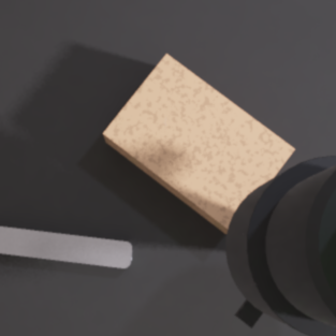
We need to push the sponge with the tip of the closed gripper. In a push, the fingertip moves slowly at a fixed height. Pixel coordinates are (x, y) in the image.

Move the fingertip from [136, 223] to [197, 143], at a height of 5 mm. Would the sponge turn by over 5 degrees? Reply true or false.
false

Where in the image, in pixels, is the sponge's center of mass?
[196, 145]
